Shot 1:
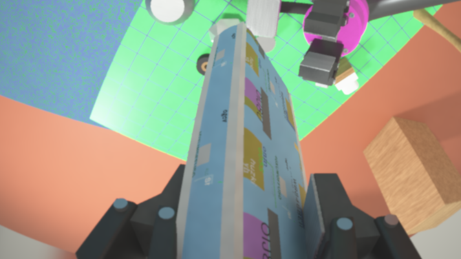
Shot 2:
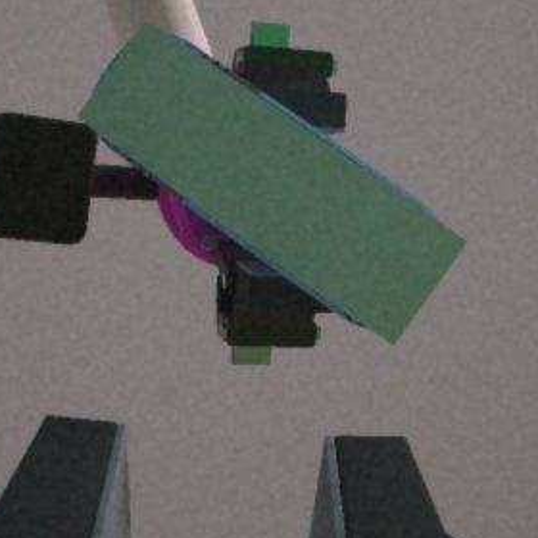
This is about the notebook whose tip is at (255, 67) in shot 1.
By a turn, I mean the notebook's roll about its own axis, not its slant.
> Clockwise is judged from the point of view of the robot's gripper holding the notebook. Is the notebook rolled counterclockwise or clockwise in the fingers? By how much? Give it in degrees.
Counterclockwise, 32°
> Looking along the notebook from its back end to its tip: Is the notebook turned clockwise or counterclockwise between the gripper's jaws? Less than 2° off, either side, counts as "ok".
Counterclockwise
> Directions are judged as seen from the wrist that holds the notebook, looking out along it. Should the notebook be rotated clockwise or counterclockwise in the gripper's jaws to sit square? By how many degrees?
Clockwise, 32°
